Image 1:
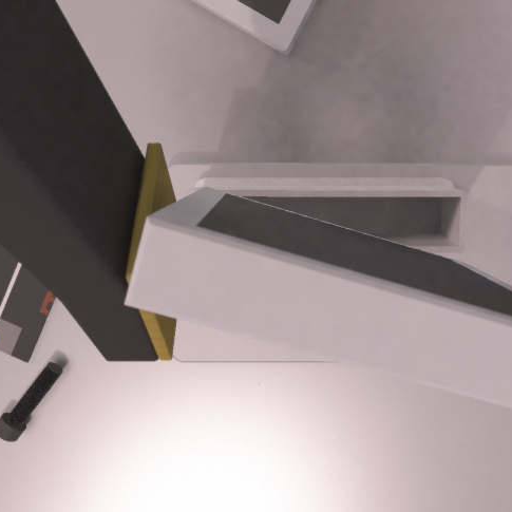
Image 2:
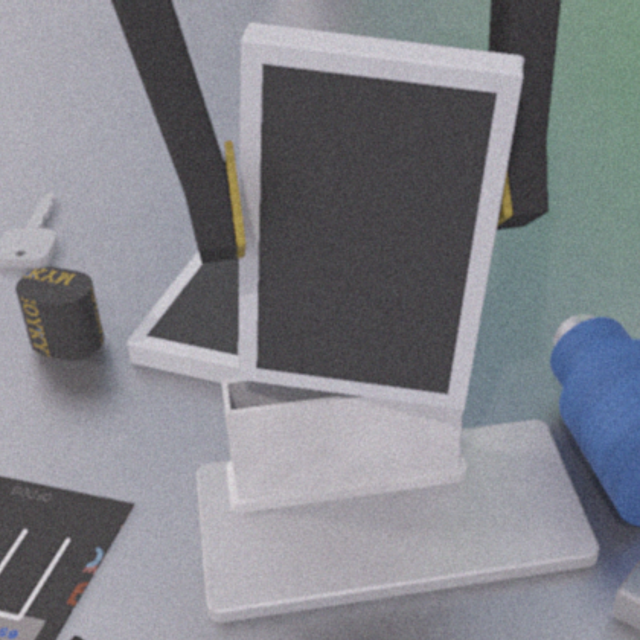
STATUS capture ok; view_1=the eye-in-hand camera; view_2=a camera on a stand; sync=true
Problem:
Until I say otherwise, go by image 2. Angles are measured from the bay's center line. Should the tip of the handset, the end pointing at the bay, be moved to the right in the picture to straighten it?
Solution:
Yes

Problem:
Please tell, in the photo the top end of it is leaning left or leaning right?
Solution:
right

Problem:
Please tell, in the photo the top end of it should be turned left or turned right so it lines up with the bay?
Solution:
left

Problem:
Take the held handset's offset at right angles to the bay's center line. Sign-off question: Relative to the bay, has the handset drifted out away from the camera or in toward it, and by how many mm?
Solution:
In toward the camera, 5 mm

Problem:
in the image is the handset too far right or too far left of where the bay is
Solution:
too far right

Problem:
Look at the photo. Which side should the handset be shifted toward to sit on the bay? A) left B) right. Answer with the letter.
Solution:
A

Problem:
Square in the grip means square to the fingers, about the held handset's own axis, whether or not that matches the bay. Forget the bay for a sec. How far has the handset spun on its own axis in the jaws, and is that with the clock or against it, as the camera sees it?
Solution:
17 degrees with the clock

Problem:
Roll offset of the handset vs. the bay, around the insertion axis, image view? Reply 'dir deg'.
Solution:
cw 17

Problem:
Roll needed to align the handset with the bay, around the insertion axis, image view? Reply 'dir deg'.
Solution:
ccw 17
